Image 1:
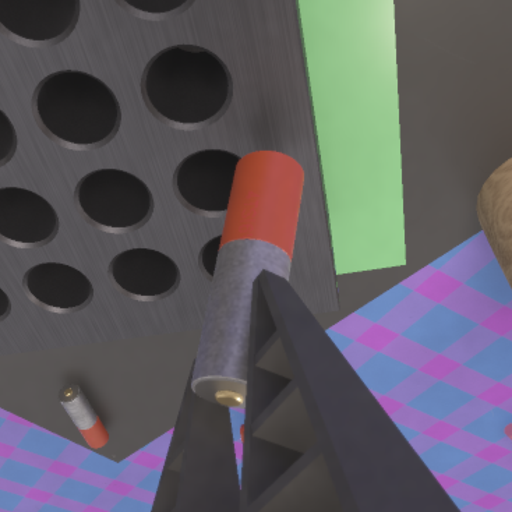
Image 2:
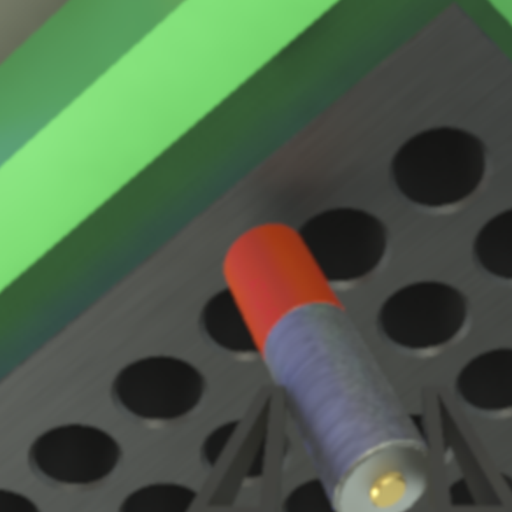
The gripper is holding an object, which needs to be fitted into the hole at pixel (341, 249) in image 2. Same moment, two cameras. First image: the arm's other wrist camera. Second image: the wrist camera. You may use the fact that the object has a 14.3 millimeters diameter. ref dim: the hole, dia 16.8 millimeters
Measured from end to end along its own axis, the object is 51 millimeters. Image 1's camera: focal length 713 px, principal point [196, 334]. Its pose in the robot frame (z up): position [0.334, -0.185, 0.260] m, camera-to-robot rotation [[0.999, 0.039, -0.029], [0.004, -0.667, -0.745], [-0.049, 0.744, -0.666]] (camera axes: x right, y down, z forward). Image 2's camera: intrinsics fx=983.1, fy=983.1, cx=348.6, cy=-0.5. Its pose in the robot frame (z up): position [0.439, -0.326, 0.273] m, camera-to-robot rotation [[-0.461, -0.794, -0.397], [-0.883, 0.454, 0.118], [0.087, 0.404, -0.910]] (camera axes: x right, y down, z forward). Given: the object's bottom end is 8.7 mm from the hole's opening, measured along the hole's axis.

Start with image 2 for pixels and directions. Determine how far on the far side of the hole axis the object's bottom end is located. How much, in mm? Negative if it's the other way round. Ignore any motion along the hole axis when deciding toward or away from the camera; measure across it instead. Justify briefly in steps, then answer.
Image 2: leading end at [263, 258], hole at [341, 249]
Image 1: leading end at [270, 172], hole at [213, 184]
Let g be the gap along the axis, d the offset away from image 2's camera, and s the offset to the right in image 2
s ≈ -14.0 mm
In image 2 it looks -0.3 mm out along the axis: 0.62 g + 0.78 d + 0.05 s = -0.3
In image 1 it looks -3.1 mm out along the axis: 0.59 g - 0.33 d + 0.74 s = -3.1
Solving: g = 8.7 mm, d = -6.4 mm
=> -6.4

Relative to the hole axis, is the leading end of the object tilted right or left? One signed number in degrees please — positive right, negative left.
-18

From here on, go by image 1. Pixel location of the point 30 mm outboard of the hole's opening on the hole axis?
[208, 276]

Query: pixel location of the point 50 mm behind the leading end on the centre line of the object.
[229, 394]

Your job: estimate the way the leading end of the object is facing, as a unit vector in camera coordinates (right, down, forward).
[0.19, -0.89, 0.42]

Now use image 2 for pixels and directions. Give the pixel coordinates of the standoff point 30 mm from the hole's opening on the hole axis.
[357, 370]

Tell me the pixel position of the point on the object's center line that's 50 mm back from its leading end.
[385, 485]

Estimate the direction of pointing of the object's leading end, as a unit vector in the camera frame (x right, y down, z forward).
[-0.39, -0.37, 0.84]

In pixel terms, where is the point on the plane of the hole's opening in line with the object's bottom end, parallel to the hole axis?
[263, 227]

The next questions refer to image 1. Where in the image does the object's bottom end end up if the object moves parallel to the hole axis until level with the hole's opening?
[269, 148]
